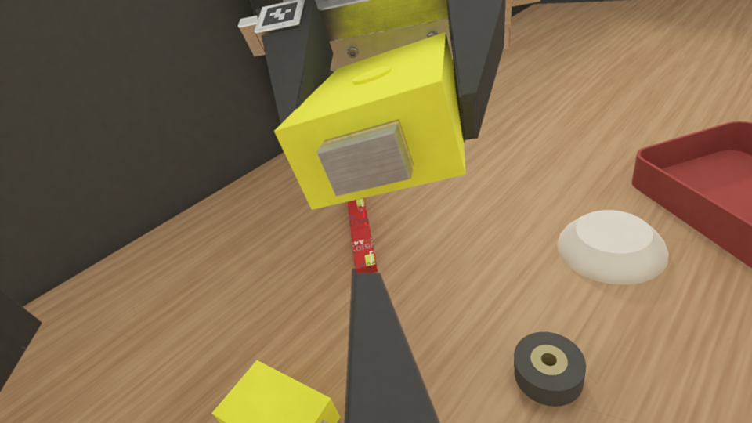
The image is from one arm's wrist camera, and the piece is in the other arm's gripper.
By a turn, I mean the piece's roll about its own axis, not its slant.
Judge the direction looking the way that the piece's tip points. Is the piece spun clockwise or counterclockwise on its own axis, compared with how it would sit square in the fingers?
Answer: Clockwise
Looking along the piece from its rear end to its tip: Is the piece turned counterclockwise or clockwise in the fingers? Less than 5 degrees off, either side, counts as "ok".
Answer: Clockwise
